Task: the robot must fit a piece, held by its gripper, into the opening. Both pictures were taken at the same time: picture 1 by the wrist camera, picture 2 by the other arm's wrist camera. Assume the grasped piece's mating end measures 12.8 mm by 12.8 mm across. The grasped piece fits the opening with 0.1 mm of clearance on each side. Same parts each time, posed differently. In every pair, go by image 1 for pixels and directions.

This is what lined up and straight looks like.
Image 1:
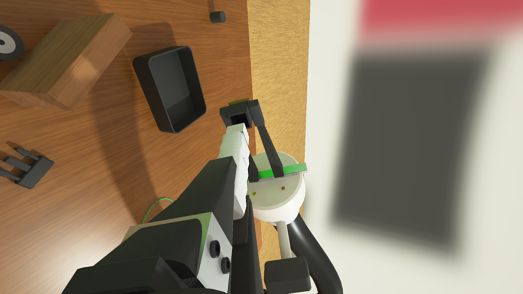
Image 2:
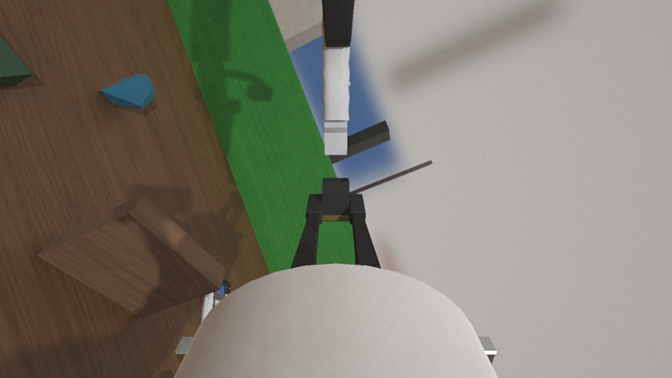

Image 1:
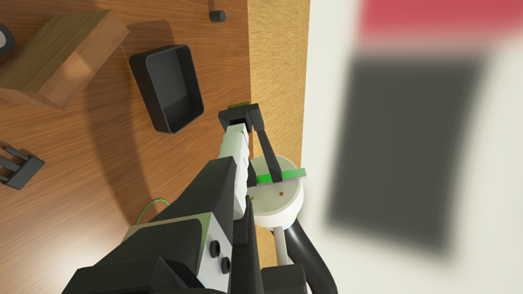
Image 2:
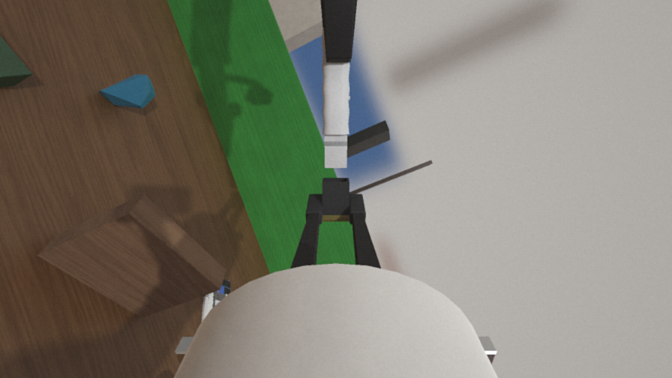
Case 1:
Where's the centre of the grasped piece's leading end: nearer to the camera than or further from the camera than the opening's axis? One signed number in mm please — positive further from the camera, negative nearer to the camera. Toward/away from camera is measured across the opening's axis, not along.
+0.1
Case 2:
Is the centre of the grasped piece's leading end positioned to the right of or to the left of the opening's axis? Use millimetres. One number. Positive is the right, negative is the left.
+0.1
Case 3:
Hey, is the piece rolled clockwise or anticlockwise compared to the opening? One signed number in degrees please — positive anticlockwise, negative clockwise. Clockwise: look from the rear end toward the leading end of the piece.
0
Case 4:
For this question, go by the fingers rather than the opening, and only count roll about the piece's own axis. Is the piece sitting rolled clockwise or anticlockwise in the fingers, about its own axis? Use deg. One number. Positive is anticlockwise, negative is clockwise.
-1
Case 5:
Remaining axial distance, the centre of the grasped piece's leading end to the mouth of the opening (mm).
7.9 mm

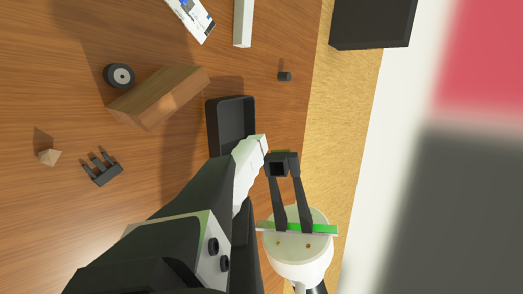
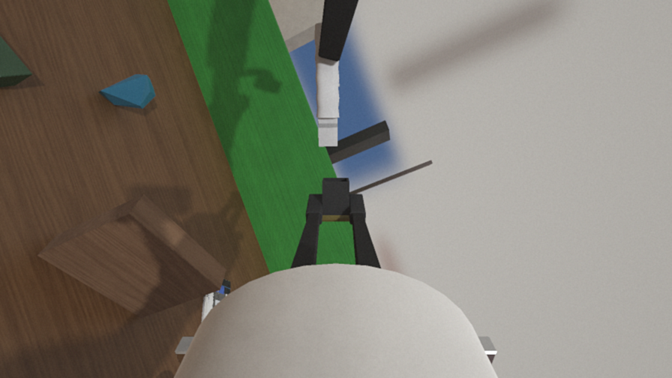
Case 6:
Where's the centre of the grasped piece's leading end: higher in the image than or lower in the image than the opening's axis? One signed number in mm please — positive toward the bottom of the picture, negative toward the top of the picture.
-31.1
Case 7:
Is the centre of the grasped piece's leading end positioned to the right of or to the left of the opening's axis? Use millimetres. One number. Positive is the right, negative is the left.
-10.6
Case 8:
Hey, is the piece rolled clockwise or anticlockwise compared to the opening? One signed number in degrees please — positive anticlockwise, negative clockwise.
+3
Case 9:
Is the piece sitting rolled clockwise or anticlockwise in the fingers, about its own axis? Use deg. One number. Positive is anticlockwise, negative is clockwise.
+2
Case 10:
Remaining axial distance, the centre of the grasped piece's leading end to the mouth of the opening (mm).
19.3 mm

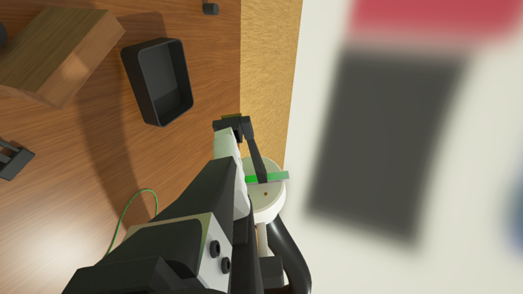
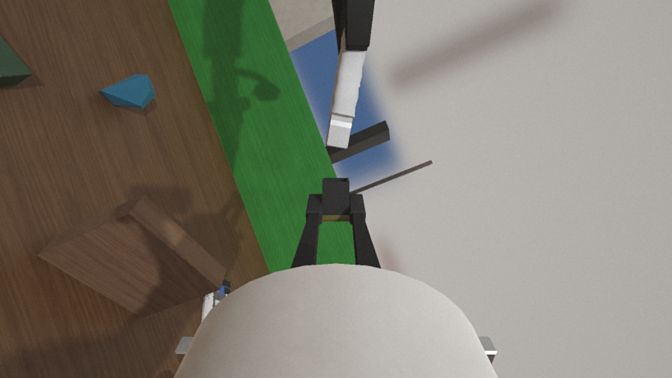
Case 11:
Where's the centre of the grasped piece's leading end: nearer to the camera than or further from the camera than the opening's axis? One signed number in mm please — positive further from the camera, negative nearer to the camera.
-13.4
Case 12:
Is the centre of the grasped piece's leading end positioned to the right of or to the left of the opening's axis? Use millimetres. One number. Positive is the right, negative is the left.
-4.8
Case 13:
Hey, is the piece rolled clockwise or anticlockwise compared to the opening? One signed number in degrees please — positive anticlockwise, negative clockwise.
+6
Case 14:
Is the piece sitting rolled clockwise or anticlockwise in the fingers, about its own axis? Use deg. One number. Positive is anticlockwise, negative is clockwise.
0
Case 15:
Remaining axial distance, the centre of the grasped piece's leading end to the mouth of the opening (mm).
19.0 mm
